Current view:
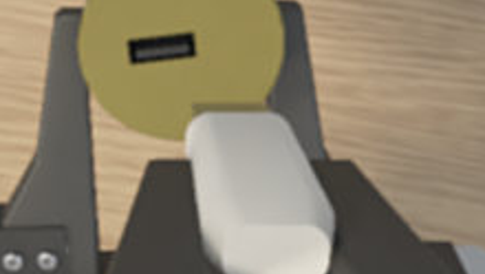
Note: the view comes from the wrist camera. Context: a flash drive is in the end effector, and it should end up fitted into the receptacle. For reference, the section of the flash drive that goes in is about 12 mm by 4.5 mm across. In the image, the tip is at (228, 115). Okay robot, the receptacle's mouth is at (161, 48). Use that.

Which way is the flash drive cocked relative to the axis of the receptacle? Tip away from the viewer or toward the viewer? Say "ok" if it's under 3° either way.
away
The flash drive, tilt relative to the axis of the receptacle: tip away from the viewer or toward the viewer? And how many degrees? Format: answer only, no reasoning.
away, 4°
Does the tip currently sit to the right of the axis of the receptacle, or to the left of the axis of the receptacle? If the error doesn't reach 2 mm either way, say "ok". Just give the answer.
right
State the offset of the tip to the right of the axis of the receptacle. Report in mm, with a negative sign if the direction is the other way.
9.6
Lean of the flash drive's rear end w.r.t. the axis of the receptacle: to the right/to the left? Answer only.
right
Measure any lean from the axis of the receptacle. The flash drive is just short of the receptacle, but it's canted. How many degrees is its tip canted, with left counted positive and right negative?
+2°
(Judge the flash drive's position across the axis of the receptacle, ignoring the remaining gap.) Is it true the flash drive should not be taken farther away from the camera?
Yes
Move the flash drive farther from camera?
No
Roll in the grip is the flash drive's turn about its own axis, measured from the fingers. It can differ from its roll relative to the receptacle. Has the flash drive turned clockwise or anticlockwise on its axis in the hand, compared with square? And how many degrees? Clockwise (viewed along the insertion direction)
0°
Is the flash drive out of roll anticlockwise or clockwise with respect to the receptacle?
clockwise
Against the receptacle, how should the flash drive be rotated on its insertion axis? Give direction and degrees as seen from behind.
Anticlockwise 8°
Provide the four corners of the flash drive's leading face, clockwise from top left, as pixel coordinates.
(191, 102), (266, 102), (265, 129), (190, 128)
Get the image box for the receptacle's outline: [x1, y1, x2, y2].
[126, 31, 197, 65]
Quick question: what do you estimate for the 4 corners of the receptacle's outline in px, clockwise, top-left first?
(126, 39), (194, 31), (197, 57), (129, 65)
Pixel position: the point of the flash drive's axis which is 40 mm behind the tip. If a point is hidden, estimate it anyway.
(267, 229)
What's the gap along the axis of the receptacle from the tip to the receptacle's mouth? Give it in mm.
23.5 mm
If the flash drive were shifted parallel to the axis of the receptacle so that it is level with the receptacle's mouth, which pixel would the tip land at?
(217, 64)
